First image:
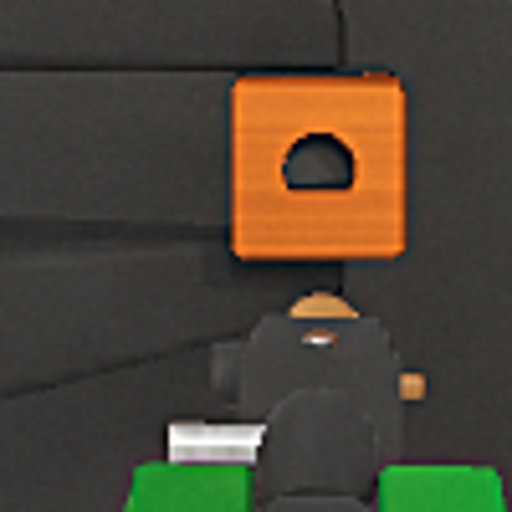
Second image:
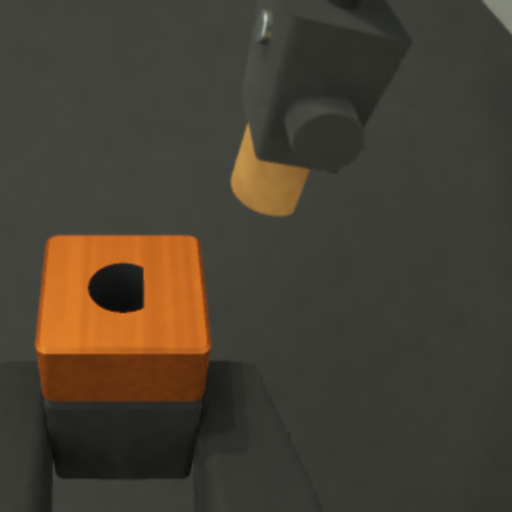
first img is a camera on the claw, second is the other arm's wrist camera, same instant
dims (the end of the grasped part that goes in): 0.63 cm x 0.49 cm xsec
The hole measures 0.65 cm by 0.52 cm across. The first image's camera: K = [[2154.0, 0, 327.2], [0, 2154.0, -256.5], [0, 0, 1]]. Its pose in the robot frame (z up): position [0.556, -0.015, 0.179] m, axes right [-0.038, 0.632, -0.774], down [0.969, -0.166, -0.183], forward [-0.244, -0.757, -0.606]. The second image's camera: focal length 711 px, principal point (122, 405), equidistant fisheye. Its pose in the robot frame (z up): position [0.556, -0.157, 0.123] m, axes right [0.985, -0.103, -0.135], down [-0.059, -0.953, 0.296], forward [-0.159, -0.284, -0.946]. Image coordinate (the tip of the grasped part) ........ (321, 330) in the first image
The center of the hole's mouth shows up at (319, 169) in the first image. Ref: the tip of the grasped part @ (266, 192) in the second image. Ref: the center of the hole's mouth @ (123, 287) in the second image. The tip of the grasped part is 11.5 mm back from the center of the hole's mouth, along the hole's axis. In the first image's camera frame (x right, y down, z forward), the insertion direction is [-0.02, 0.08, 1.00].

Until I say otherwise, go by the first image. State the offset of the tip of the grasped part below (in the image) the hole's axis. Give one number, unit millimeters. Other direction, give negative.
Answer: 11.8

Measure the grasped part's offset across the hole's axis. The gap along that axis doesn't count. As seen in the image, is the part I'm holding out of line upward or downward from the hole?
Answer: downward

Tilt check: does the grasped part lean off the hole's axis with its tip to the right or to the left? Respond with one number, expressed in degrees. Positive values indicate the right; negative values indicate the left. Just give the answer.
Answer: 1

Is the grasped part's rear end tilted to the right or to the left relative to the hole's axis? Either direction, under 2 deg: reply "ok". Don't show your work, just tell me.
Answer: ok

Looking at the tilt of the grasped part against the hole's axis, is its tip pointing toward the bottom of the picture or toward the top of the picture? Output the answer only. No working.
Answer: up

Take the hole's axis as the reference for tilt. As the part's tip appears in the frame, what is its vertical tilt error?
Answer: Tip tilted up

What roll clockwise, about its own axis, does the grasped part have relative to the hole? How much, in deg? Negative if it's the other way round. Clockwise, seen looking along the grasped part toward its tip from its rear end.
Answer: 1
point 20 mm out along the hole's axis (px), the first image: (322, 199)
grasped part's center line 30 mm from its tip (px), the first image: (317, 471)
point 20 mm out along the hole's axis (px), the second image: (123, 99)
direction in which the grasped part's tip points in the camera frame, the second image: [-0.13, 0.55, 0.83]
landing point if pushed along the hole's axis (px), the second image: (249, 288)
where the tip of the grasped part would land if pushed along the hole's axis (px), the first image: (319, 305)

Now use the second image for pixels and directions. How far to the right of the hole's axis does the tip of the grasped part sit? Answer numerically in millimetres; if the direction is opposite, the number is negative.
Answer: 11.7

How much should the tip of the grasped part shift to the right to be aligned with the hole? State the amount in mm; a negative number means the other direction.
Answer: -11.7

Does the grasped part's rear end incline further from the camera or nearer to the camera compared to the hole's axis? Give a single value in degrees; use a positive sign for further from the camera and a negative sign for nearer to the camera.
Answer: 0
